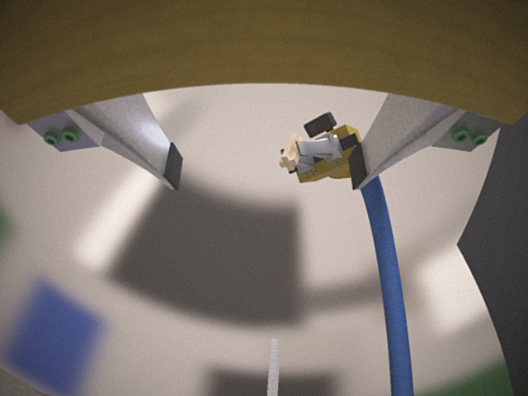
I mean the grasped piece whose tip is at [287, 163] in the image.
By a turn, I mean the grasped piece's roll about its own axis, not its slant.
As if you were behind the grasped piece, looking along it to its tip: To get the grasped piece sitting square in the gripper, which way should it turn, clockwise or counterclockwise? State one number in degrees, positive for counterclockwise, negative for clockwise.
-12.3

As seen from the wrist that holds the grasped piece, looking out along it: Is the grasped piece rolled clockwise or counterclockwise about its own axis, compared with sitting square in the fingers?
Counterclockwise

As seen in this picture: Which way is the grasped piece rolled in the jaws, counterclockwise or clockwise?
Clockwise

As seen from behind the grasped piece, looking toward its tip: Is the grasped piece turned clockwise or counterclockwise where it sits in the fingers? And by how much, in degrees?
12.3° counterclockwise
